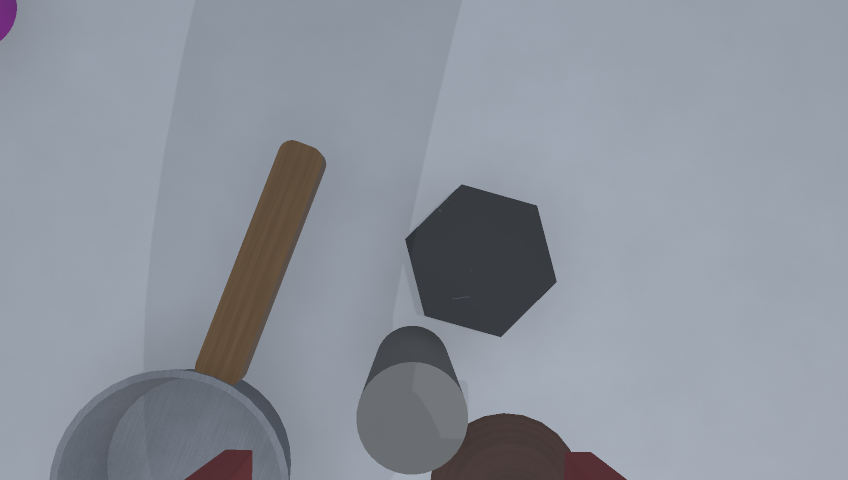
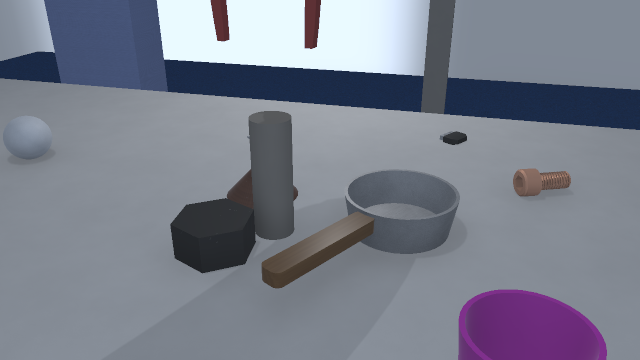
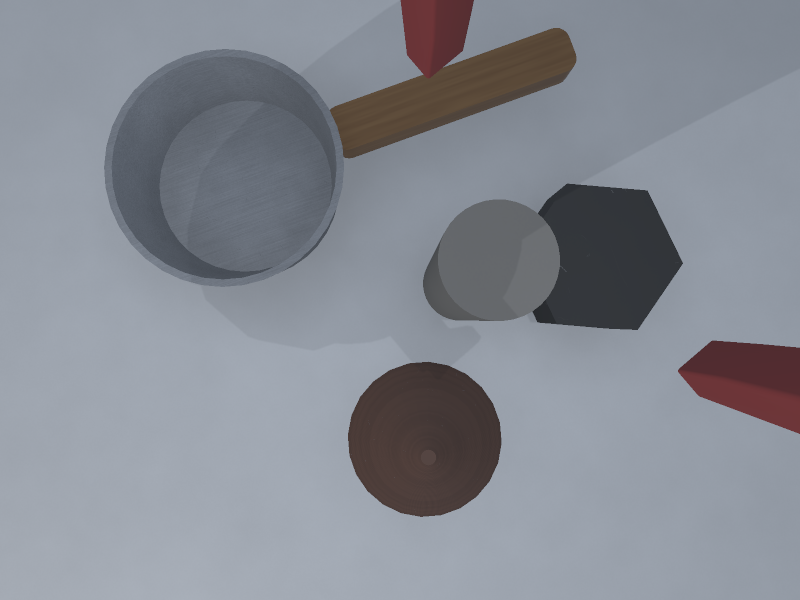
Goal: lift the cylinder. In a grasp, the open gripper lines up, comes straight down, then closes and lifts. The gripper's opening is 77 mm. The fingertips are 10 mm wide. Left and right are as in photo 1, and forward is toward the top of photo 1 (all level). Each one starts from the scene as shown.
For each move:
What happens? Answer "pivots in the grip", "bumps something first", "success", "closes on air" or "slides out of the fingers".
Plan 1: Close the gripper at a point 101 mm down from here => success
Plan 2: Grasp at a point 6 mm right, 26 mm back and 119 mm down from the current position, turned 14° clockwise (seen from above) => slides out of the fingers
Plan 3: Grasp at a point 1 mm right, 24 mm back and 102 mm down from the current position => slides out of the fingers
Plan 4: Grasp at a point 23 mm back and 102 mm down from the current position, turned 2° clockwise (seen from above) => slides out of the fingers
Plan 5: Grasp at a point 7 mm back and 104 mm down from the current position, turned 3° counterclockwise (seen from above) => success
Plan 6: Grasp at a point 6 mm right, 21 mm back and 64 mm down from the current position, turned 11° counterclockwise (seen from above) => closes on air
